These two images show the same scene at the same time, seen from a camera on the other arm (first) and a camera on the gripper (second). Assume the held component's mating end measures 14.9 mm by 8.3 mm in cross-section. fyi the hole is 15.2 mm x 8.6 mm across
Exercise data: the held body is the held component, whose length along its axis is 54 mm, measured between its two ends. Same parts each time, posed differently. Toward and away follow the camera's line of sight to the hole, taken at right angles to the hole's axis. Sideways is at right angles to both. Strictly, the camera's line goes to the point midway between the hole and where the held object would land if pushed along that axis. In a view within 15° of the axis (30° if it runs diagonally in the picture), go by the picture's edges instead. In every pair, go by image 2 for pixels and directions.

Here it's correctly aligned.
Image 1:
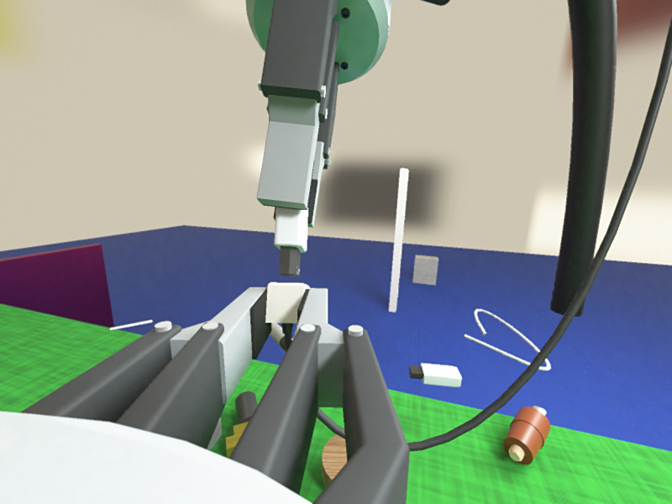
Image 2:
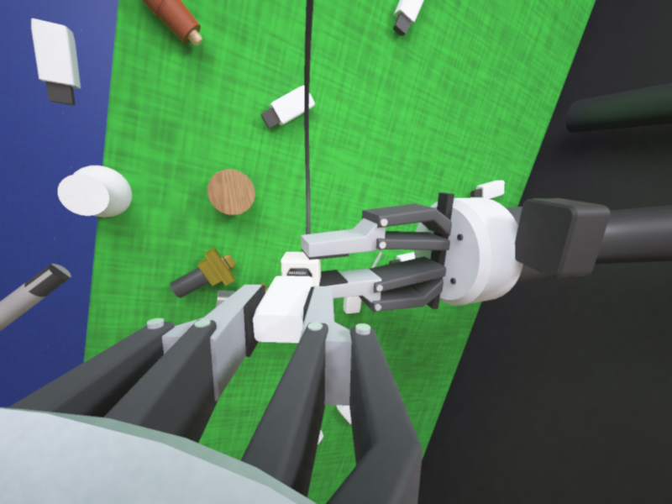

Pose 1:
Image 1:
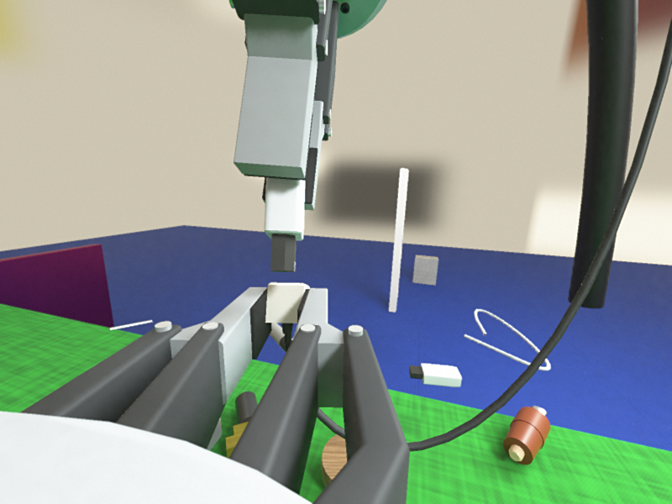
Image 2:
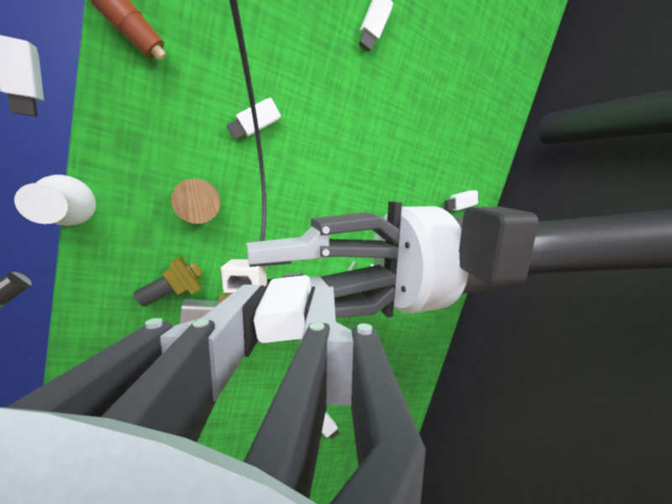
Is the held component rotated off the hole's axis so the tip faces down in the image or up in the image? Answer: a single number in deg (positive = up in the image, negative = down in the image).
0.1

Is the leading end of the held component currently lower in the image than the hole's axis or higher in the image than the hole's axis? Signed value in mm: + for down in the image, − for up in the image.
-3

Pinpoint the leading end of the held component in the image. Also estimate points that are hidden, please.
(293, 279)

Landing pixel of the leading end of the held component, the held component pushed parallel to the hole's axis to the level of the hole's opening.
(294, 277)

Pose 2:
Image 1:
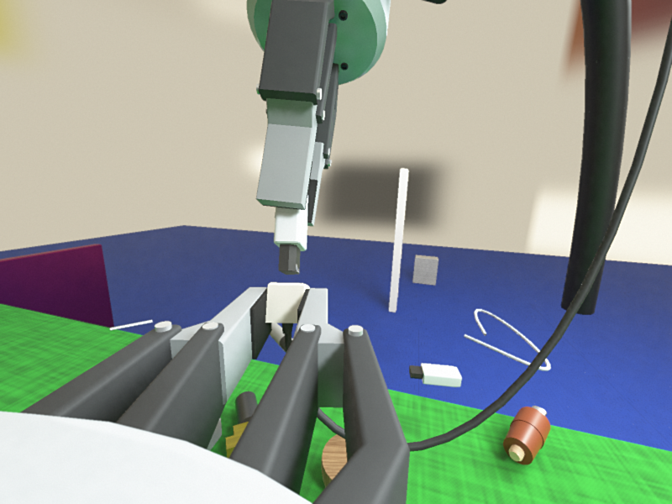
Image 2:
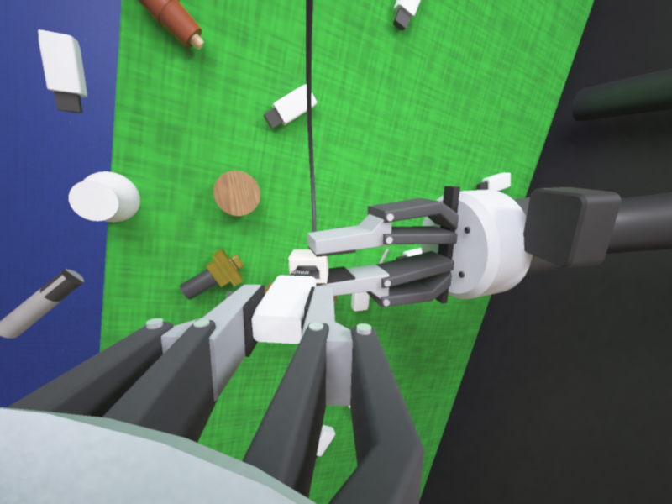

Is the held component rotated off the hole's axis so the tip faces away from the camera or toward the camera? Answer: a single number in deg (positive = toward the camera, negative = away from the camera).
1.4

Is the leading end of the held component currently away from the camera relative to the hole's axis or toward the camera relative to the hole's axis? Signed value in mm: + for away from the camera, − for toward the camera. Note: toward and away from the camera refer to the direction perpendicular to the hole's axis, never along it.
2

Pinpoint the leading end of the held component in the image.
(301, 277)

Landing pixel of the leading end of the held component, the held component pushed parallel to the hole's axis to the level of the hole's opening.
(302, 273)

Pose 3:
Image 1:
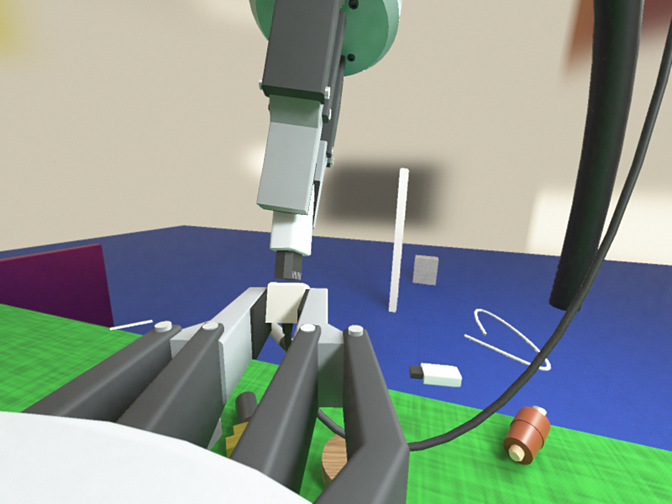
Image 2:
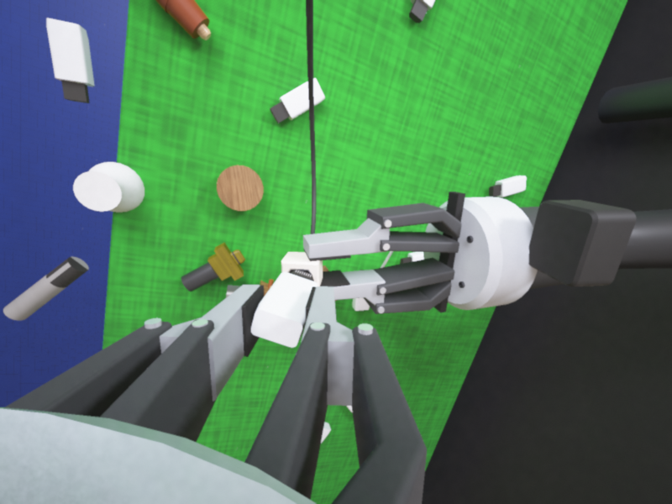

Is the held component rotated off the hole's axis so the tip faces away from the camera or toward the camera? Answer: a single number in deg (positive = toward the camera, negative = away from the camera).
-1.4

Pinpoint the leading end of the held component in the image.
(302, 278)

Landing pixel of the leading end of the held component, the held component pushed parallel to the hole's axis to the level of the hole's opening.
(303, 276)

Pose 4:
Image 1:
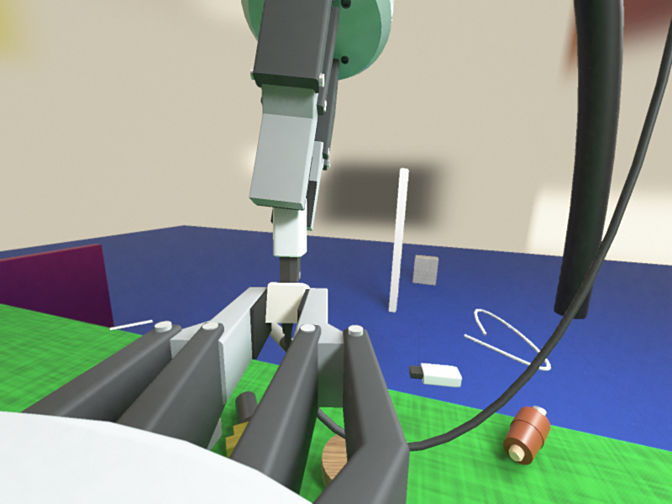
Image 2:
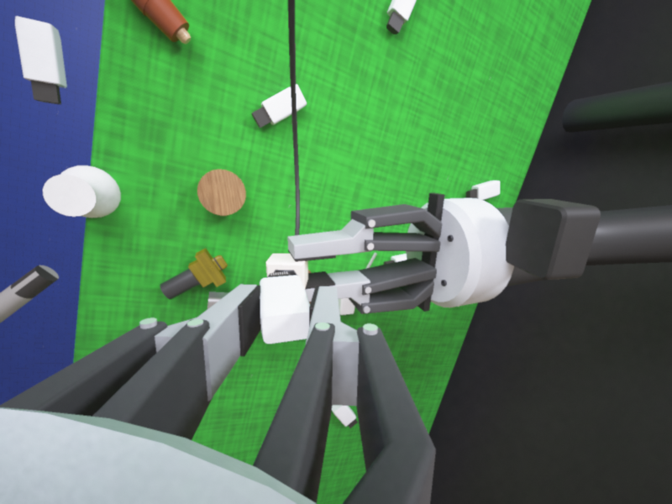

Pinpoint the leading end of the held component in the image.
(279, 278)

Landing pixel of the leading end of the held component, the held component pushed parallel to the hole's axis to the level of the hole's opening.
(280, 277)
